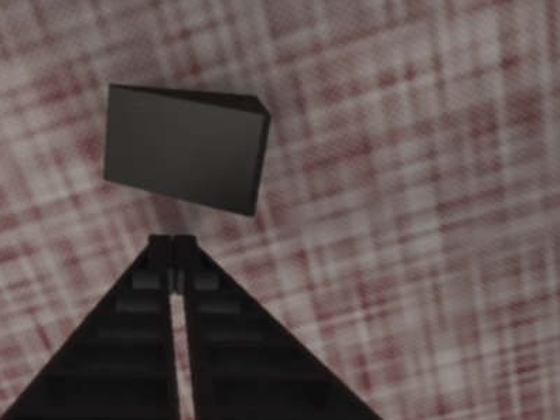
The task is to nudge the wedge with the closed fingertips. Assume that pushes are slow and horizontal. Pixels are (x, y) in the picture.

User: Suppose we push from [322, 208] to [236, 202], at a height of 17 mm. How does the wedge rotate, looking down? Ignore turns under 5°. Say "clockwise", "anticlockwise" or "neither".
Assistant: clockwise
